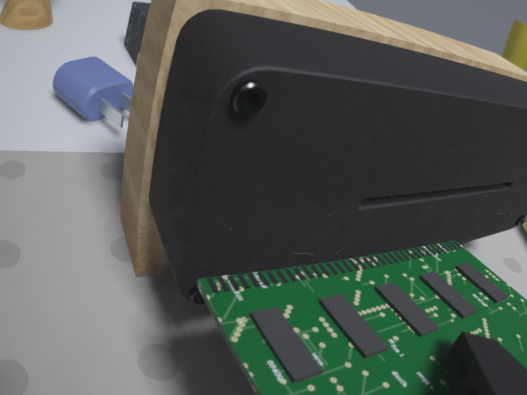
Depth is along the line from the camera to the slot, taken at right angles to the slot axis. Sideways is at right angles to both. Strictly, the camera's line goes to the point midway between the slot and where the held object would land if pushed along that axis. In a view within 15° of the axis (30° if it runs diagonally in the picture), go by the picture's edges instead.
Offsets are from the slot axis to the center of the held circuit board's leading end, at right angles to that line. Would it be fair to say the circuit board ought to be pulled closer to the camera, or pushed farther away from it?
pushed
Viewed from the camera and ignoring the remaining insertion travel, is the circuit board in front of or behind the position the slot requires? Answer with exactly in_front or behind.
in_front
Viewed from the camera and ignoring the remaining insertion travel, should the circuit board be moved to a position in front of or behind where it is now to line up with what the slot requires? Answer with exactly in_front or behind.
behind
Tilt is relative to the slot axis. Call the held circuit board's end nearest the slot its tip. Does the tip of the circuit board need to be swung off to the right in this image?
Yes.
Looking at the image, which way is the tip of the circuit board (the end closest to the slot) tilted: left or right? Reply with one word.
left
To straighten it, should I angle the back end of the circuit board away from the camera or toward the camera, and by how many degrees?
Away from the camera, 3 degrees
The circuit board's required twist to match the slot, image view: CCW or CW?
CCW
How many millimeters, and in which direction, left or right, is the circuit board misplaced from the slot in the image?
30 mm, left
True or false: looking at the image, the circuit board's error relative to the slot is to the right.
False
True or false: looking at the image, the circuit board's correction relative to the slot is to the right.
True
